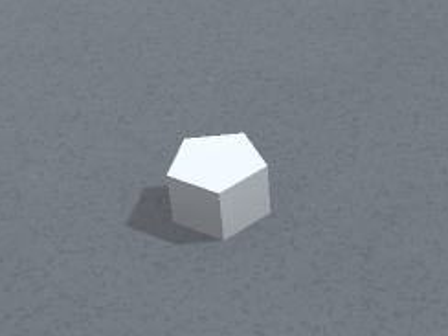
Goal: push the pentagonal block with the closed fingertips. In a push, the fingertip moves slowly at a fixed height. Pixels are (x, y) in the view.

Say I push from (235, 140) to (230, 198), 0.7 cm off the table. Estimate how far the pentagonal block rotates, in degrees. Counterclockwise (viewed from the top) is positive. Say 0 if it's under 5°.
-29
